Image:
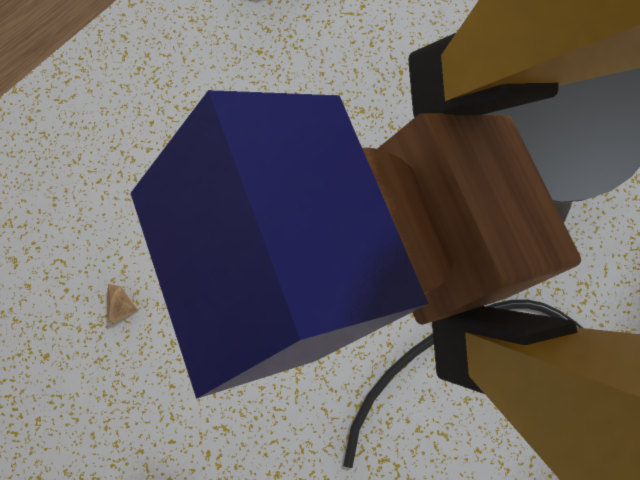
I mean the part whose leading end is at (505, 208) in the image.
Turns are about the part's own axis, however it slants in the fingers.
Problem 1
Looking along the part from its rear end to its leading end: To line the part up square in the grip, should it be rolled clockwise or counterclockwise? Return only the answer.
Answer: clockwise
